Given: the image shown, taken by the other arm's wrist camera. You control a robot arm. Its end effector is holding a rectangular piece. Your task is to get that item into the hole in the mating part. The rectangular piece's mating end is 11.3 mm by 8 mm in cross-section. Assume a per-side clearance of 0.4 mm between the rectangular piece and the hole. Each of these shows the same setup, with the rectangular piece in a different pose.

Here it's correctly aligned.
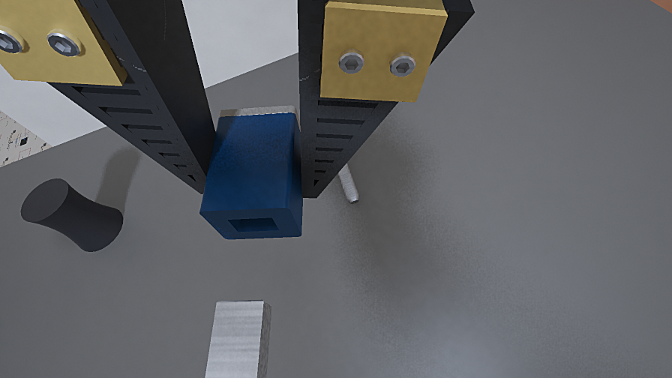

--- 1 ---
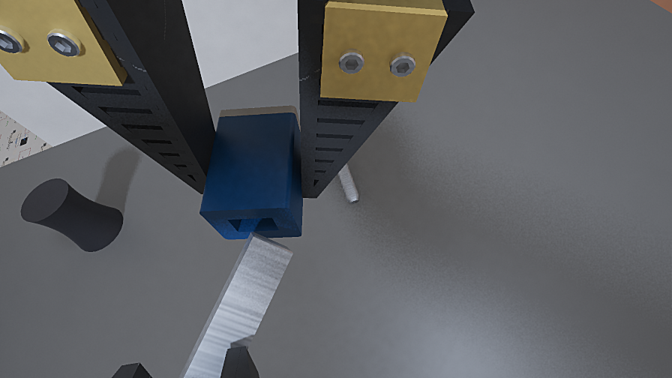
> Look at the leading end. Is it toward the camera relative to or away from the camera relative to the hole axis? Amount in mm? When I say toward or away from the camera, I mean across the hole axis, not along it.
toward, 1 mm
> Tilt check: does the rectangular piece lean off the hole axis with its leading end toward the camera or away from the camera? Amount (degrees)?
toward, 26°
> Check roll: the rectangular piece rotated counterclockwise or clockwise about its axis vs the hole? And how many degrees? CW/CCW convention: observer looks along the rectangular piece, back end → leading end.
clockwise, 30°
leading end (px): (272,241)
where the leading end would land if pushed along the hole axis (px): (273,224)
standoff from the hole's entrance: 5 mm

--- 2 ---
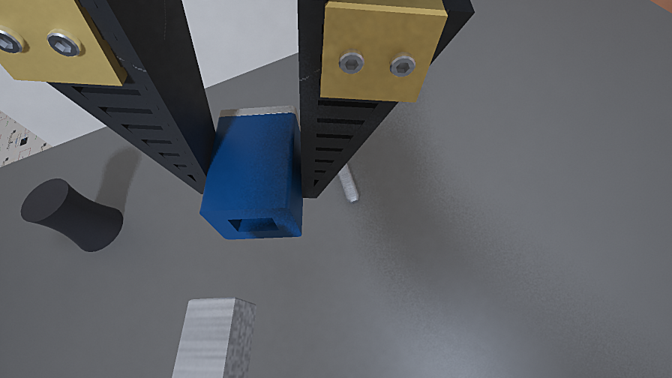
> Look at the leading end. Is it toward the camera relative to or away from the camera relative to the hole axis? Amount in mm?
toward, 12 mm
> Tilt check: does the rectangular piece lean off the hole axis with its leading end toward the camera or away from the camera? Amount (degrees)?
toward, 1°
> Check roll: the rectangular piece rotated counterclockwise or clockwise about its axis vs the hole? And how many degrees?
counterclockwise, 15°
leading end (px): (223,301)
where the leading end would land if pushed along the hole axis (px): (237,205)
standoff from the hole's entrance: 23 mm

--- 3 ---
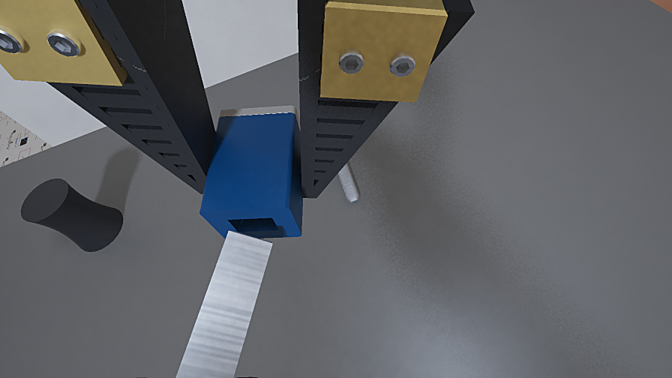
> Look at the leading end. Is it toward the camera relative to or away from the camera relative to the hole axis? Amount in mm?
toward, 2 mm
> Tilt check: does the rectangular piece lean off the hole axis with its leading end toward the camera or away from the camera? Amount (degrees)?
toward, 5°
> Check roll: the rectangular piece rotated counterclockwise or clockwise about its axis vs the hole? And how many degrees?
clockwise, 24°
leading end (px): (249,239)
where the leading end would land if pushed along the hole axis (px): (251,221)
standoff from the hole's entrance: 5 mm

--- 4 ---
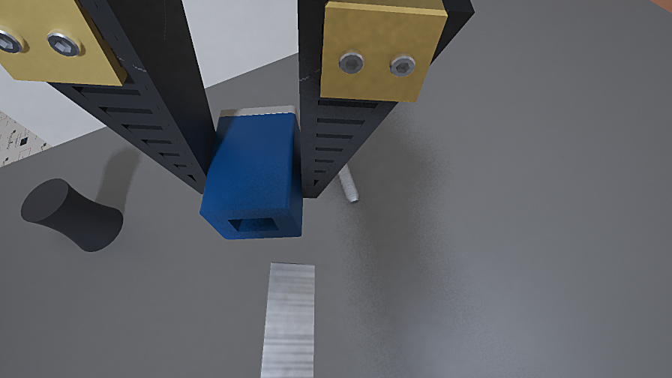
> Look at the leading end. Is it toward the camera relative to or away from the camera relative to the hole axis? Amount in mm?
away, 1 mm
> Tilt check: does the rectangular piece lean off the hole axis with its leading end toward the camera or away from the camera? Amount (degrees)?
away, 5°
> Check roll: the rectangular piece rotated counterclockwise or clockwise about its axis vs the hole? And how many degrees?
clockwise, 18°
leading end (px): (291,268)
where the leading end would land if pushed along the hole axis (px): (293,229)
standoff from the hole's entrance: 11 mm

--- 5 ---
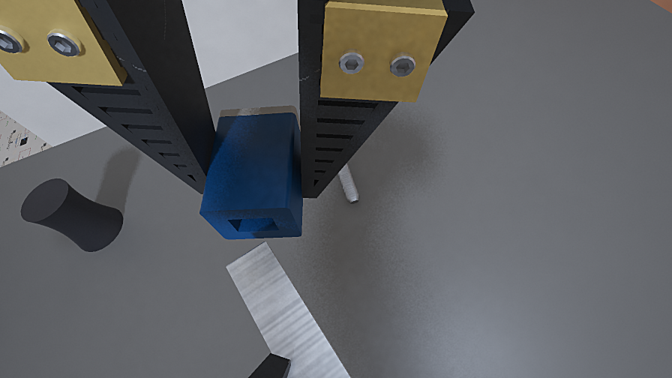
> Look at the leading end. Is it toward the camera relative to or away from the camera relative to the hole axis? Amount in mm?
0 mm
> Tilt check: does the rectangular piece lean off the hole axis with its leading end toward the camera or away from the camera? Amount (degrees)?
away, 13°
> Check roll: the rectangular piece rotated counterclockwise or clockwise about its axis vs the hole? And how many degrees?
0°
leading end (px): (250,257)
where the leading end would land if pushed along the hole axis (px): (253,224)
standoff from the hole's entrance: 9 mm

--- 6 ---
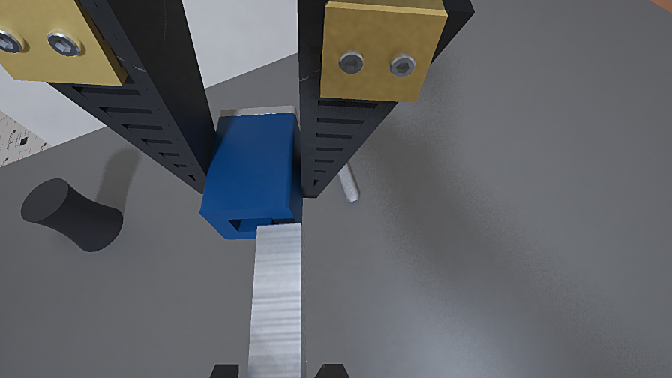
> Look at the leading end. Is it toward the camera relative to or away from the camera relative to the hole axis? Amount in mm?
toward, 4 mm
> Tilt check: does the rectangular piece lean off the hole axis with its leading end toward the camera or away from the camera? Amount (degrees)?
toward, 1°
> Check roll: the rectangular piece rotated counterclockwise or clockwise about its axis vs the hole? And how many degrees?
clockwise, 1°
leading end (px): (282,229)
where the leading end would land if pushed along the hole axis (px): (282,221)
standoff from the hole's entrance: 2 mm

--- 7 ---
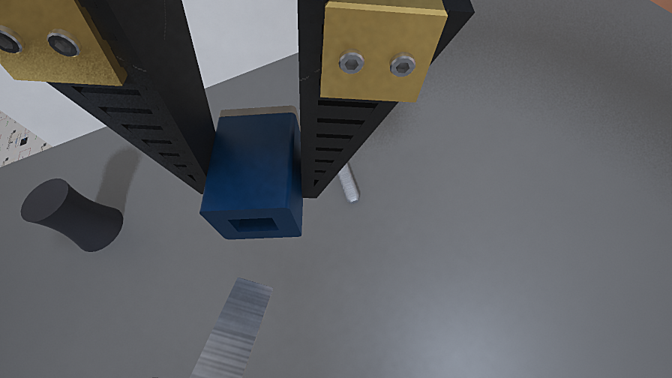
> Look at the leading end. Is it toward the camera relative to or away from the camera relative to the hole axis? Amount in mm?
away, 22 mm
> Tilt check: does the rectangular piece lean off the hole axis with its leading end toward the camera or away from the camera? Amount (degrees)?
away, 26°
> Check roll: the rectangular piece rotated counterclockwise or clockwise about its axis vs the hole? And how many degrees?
clockwise, 20°
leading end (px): (253,289)
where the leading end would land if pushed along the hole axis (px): (257,251)
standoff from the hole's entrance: 12 mm
